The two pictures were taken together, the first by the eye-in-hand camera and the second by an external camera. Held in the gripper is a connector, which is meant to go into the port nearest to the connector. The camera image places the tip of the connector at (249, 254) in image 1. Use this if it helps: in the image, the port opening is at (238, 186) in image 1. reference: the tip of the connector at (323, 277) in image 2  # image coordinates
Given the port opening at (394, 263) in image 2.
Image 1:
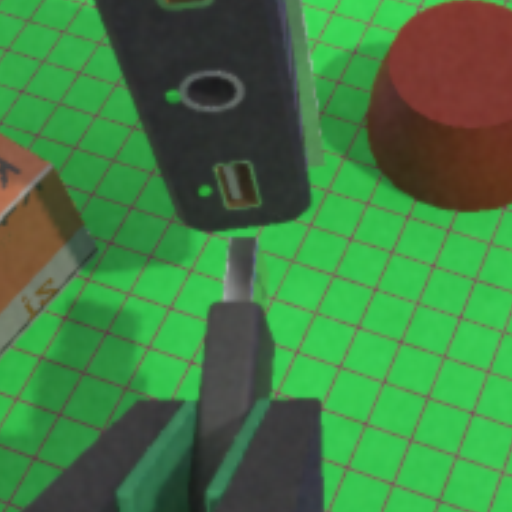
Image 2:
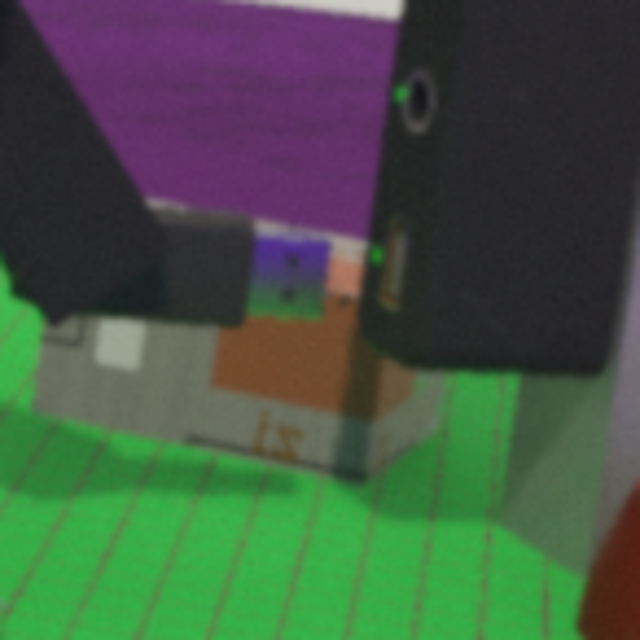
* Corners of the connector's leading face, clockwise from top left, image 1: (228, 235), (258, 235), (269, 272), (241, 272)
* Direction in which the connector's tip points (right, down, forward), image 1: [-0.01, -0.88, 0.47]
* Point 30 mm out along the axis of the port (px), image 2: (208, 253)
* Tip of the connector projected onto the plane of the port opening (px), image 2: (393, 281)
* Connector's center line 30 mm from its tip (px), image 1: (232, 435)
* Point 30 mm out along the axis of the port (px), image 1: (252, 355)
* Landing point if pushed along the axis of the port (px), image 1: (244, 193)
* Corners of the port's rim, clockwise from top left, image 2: (393, 218), (408, 226), (396, 308), (380, 300)
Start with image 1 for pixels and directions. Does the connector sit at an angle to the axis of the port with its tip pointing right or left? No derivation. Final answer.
Right
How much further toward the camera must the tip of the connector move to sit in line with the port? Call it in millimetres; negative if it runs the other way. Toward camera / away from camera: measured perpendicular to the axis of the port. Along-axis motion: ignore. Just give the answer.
2.4
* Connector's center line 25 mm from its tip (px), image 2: (158, 264)
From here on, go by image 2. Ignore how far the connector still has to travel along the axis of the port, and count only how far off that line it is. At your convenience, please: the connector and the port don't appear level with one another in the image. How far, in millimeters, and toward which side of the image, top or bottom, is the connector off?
Toward the bottom, 2.6 mm
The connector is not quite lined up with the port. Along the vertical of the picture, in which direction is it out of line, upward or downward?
Downward
